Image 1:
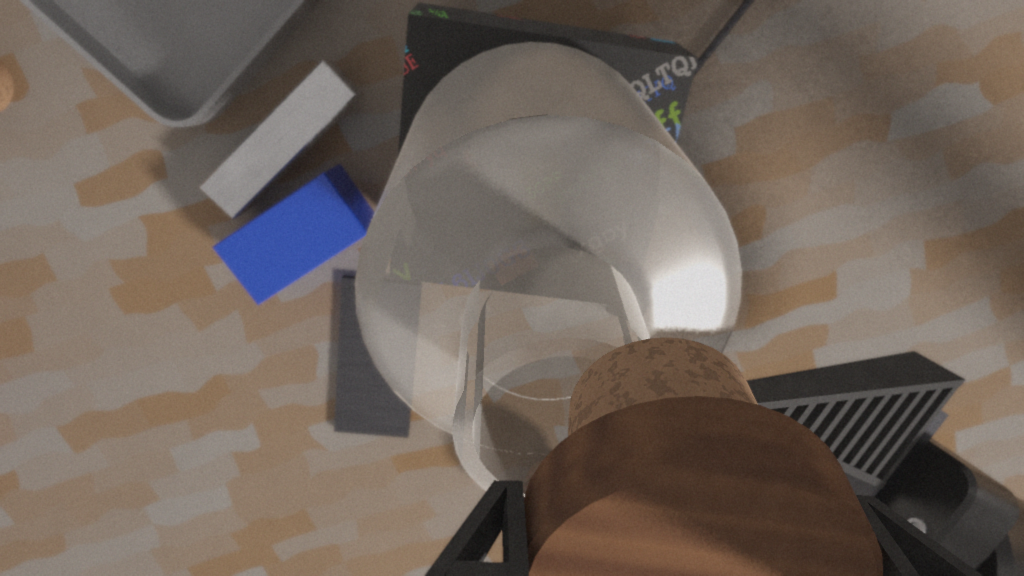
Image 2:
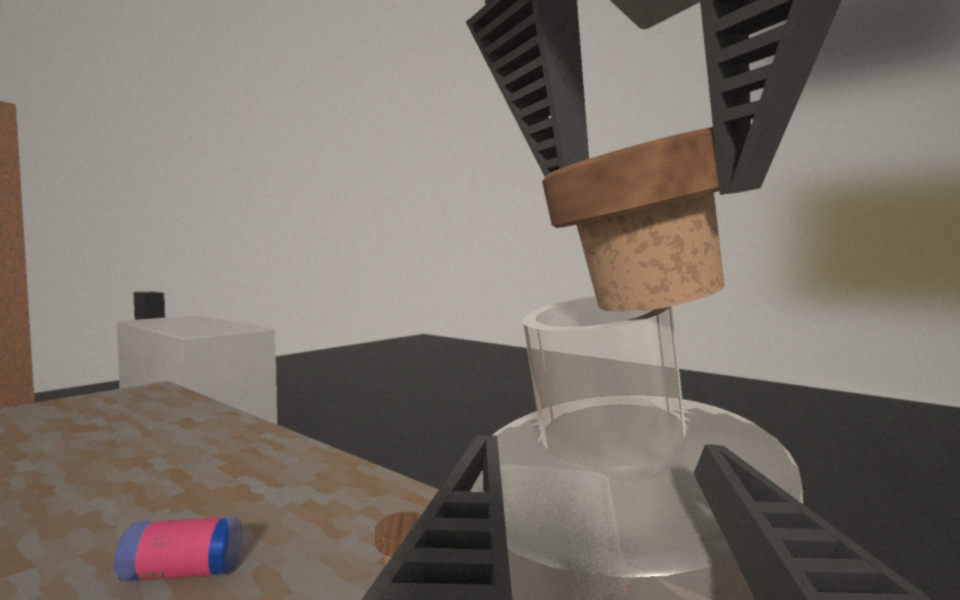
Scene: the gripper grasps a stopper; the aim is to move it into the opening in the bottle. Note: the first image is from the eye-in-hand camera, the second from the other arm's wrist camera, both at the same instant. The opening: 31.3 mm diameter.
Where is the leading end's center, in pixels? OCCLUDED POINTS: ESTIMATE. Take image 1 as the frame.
[658, 411]

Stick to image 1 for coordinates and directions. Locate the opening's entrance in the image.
[563, 432]

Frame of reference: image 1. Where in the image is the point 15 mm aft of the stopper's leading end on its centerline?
[672, 480]

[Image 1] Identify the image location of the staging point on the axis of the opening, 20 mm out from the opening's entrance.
[574, 522]

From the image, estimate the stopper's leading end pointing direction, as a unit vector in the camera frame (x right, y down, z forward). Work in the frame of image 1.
[0.05, -0.51, 0.86]

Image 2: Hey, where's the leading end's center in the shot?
[658, 294]

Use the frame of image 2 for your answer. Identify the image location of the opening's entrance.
[594, 310]

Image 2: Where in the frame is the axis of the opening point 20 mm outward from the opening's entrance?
[584, 234]

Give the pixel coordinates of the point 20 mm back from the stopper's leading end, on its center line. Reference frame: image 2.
[642, 213]

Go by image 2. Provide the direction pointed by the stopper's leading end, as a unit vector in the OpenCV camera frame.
[0.24, 0.96, 0.14]

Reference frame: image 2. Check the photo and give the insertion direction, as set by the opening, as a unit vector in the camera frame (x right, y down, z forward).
[0.17, 0.97, 0.17]

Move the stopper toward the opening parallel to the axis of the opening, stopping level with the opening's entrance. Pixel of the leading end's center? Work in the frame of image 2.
[659, 307]

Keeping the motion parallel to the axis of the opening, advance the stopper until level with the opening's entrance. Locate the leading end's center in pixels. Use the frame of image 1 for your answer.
[655, 399]

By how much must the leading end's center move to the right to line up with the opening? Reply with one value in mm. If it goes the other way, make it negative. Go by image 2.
-16

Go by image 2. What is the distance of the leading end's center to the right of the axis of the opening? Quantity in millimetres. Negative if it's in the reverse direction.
+16

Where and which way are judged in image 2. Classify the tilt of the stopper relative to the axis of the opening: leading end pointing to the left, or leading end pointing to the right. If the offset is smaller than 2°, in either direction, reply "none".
Right

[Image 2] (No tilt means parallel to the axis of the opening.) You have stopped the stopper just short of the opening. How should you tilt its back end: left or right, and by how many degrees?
Right, 4°

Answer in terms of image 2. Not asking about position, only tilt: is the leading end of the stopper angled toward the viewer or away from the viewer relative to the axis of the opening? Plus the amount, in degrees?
1° toward

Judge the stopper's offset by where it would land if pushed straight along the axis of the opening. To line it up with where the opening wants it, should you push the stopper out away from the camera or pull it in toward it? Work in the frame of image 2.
Push out

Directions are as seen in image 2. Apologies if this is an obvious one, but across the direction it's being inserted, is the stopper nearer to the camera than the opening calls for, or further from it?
nearer

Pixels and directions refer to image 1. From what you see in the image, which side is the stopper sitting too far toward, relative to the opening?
The right

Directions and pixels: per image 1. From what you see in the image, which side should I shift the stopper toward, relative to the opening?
The left
